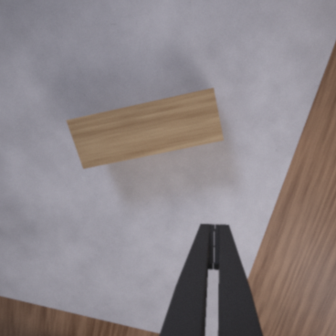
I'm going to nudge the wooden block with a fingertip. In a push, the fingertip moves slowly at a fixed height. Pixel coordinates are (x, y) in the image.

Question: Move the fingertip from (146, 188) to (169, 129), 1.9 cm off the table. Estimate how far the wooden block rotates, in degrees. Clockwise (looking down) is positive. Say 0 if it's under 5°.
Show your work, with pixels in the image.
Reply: In the image, it goes mostly up.
The center of mass is at (151, 129).
The push's line passes right of the center of mass.
Pushing up, right of the center of mass, turns it counterclockwise.
Answer: -13
